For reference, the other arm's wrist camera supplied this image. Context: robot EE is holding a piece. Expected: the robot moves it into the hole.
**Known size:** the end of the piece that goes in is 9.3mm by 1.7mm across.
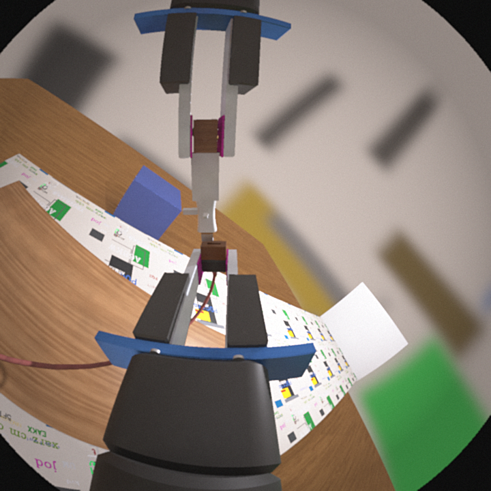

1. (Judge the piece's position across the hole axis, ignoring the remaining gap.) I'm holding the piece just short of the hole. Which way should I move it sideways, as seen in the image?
Right.
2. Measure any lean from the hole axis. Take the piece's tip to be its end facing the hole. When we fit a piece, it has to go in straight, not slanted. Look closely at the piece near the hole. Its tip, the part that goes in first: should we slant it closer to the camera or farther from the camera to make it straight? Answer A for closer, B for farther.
A
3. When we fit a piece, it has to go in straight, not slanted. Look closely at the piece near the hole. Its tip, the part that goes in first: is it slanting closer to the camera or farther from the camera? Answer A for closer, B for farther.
B
